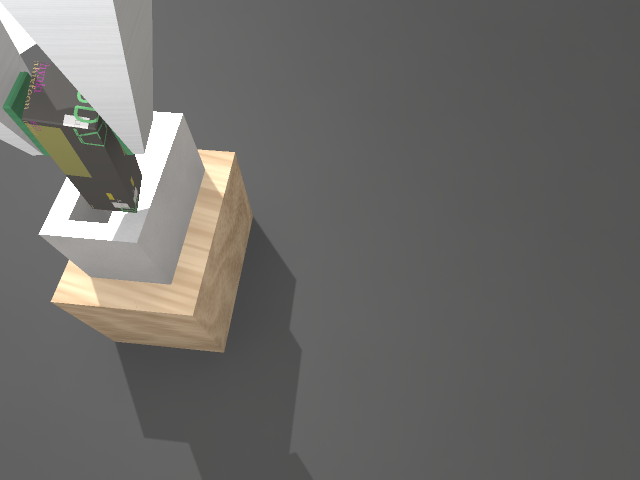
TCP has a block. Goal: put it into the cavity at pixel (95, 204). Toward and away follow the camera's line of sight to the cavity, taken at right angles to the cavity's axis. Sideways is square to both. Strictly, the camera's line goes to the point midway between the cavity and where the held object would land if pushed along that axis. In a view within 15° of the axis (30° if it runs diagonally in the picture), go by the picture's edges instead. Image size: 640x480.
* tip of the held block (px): (118, 192)
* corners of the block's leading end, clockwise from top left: (99, 170), (142, 176), (137, 213), (92, 209)
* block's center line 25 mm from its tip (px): (103, 165)
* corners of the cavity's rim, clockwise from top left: (83, 186), (121, 189), (107, 223), (67, 220)
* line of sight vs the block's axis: 22.0 degrees
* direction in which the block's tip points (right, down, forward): [-0.26, 0.24, 0.94]
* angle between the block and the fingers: 21.4 degrees
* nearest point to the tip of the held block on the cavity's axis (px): (83, 191)
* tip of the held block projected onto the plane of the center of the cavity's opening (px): (128, 205)
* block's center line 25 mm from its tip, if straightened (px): (85, 148)
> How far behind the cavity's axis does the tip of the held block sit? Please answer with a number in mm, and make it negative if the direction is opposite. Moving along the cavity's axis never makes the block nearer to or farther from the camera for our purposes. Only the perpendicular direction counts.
-9.6
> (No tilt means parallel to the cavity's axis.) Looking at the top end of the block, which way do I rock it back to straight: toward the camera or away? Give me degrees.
Away from the camera, 21.3°
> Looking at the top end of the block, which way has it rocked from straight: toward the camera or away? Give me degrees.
Toward the camera, 21.3°
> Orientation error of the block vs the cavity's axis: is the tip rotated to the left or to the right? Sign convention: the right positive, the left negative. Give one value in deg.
-2.1
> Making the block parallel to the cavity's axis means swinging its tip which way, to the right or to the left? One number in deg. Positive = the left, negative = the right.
-2.1
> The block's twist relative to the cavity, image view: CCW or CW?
CCW
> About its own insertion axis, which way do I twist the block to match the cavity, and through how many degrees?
Clockwise, through 6.4 degrees.
